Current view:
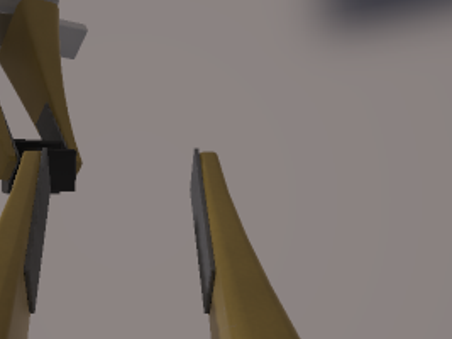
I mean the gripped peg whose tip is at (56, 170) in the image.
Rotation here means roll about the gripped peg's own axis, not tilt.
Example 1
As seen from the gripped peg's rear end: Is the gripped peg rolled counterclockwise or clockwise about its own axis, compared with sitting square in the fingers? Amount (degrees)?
clockwise, 3°
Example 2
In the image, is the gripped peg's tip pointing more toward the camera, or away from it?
toward
